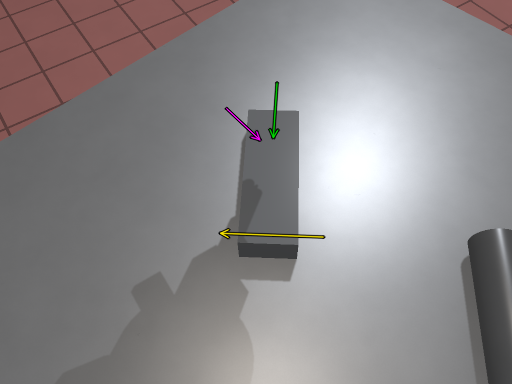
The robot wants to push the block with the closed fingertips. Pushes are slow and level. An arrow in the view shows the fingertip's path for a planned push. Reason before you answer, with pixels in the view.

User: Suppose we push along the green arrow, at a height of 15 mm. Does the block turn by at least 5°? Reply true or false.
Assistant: Center of mass: (270, 179)
Path: (277, 82) to (273, 137)
The line of the push goes through the center of mass.
That leaves almost no lever to turn it.
Answer: false
